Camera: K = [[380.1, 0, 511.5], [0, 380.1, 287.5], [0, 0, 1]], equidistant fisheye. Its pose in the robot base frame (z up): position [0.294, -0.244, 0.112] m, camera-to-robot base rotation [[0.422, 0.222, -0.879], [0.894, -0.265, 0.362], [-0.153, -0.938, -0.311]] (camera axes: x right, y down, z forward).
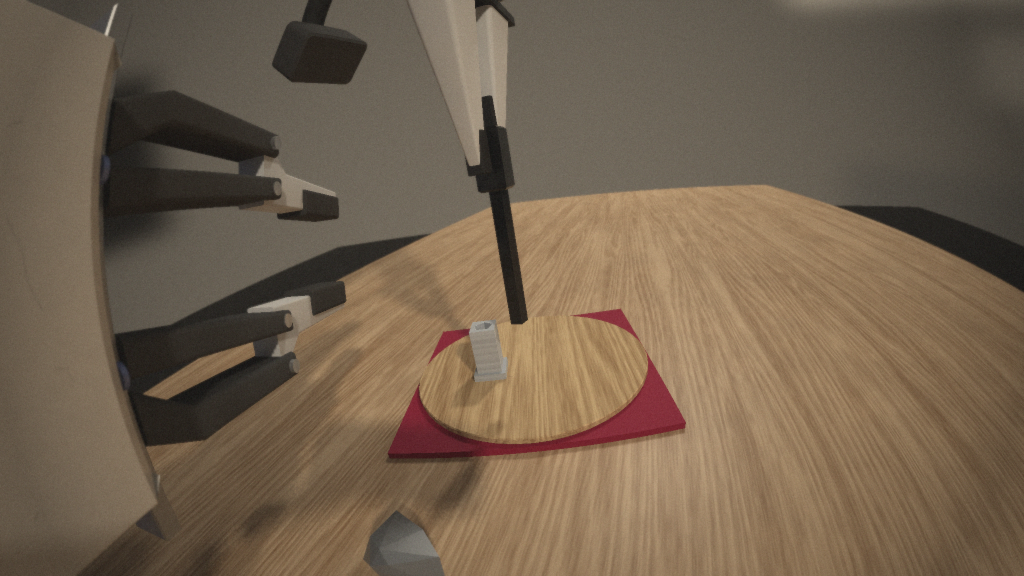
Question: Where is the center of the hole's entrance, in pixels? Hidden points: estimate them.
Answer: (482,326)

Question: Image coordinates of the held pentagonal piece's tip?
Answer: (518,321)

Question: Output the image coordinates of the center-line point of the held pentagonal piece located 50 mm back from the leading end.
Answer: (501,213)

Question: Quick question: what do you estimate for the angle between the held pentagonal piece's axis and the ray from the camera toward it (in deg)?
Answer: 67°

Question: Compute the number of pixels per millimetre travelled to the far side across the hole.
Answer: 0.8

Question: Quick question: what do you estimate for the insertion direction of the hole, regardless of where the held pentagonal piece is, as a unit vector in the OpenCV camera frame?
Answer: [0.15, 0.94, 0.31]

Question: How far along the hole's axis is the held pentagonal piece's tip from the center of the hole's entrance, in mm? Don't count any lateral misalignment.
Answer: 7.5 mm

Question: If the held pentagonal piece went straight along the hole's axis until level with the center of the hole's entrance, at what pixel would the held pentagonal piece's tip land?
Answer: (520,335)

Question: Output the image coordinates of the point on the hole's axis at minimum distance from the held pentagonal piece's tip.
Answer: (480,312)

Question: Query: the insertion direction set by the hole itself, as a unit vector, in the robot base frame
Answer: [0.00, 0.00, -1.00]

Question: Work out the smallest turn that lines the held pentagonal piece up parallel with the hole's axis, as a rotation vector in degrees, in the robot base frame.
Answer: [0, 0, 0]

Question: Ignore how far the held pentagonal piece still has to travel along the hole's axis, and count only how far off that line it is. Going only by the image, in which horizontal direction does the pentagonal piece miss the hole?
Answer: Rightward

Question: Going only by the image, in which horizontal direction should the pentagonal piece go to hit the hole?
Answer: Leftward

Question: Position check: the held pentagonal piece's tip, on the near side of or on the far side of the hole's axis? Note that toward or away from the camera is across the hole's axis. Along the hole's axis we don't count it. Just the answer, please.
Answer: near side

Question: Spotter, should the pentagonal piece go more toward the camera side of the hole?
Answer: No

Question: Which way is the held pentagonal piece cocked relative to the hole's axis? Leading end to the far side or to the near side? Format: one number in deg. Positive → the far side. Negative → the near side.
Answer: 0
